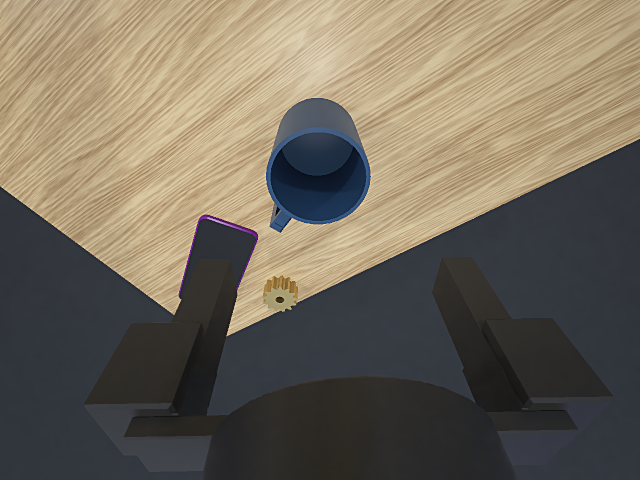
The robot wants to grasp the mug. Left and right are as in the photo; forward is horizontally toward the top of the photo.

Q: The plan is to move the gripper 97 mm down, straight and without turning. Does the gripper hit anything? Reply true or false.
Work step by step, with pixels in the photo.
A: Path of the gripper's tip: (336, 276) to (328, 186)
Height above the table: 220 mm to 123 mm
Nothing is in the way.
Answer: false

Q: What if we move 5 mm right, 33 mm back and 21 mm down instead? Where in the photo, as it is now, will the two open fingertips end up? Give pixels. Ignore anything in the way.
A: (259, 294) and (422, 293)

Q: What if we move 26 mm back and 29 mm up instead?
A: (230, 364) and (444, 361)
